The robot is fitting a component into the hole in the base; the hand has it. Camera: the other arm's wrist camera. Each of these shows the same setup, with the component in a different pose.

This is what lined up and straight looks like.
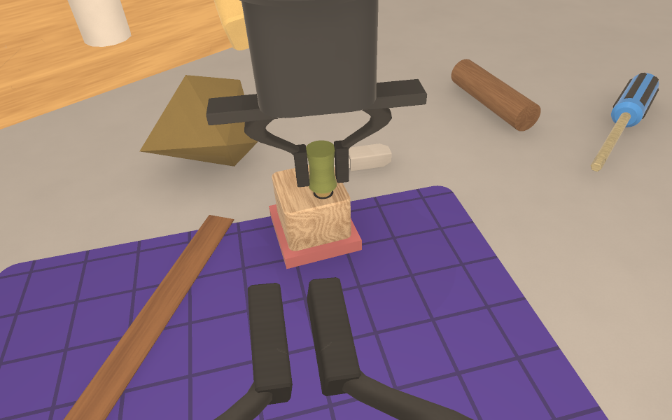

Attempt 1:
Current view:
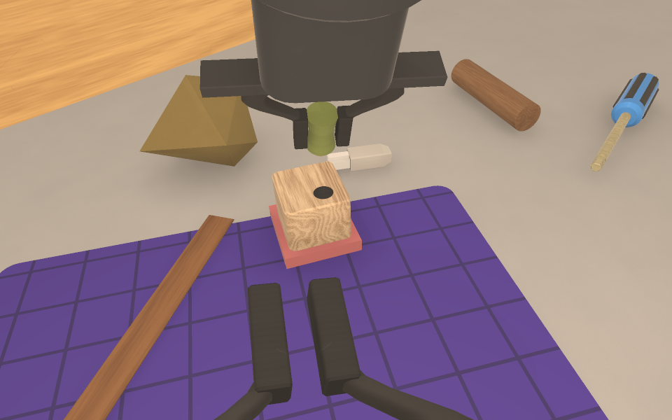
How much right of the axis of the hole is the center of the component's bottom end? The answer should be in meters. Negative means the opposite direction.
-0.0001
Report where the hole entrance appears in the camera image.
(323, 192)
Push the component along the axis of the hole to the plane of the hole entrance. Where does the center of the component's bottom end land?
(322, 186)

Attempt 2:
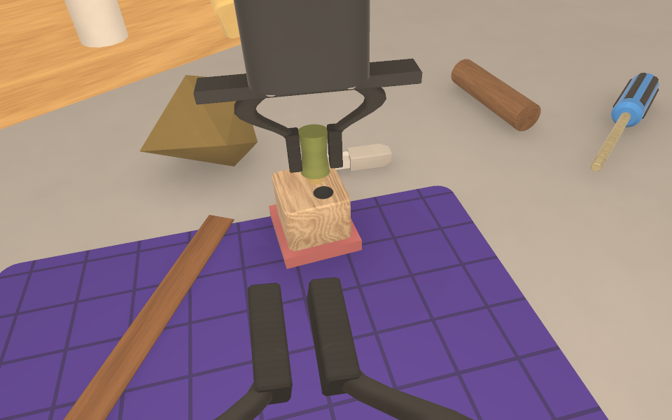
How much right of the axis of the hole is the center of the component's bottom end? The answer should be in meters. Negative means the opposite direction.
-0.0035
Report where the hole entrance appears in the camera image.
(323, 192)
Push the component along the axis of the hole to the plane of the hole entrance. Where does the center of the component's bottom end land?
(317, 195)

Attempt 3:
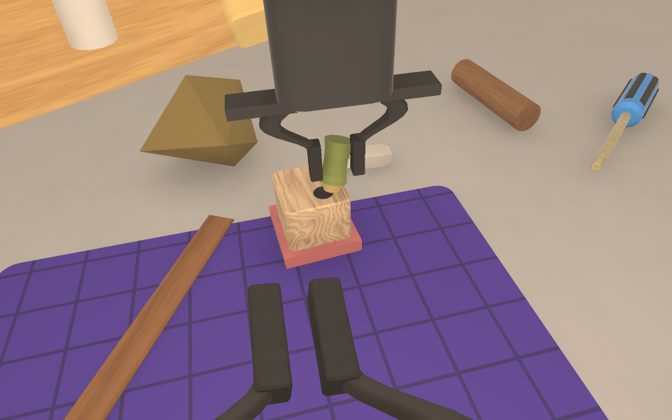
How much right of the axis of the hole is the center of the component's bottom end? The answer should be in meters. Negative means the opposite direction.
0.0045
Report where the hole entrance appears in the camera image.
(323, 192)
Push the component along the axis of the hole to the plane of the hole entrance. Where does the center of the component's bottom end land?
(331, 192)

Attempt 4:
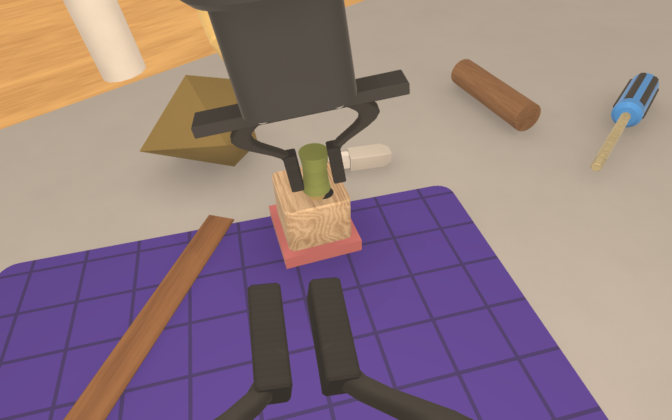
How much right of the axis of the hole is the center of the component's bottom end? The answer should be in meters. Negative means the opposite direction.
-0.0036
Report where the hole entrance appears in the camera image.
(323, 192)
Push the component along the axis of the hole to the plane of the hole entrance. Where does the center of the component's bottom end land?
(317, 195)

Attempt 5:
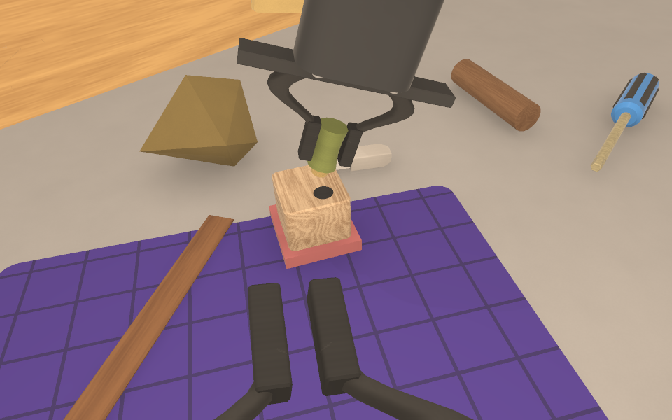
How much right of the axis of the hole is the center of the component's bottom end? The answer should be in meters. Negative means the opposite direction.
-0.0014
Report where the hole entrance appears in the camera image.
(323, 192)
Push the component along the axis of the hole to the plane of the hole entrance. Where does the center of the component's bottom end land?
(320, 193)
